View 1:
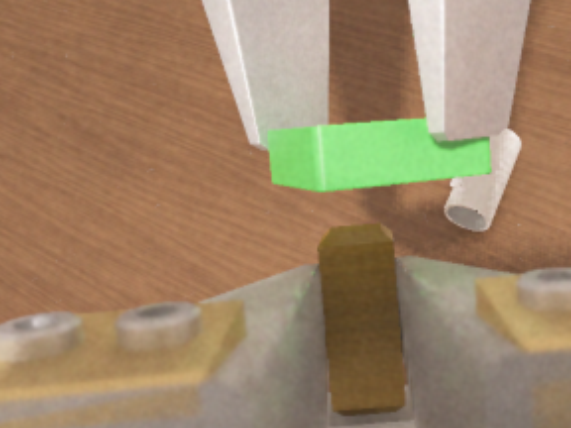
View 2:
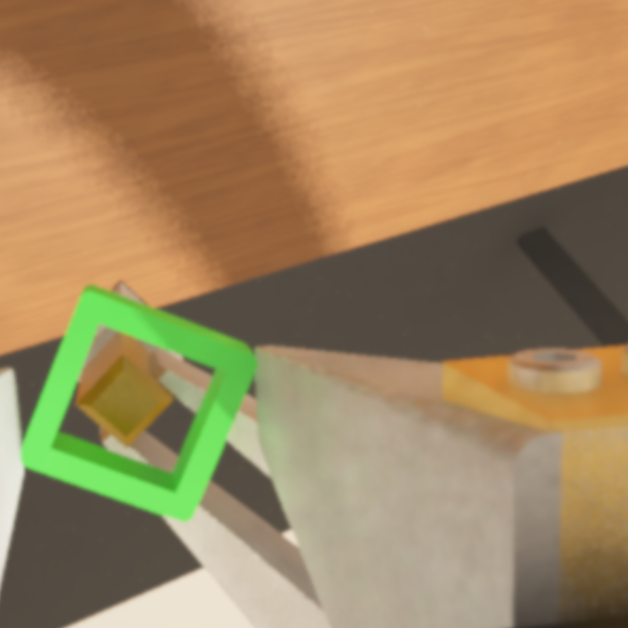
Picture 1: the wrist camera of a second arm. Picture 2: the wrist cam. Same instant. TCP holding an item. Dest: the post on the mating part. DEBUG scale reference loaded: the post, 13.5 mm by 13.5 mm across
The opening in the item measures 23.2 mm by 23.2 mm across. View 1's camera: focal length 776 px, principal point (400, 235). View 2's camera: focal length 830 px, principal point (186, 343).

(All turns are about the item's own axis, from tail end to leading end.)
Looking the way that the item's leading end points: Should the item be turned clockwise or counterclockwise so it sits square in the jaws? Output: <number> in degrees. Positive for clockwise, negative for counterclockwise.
-26
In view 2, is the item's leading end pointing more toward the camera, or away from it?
Away
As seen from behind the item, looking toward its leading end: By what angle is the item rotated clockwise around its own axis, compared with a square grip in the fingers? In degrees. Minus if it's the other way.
+26
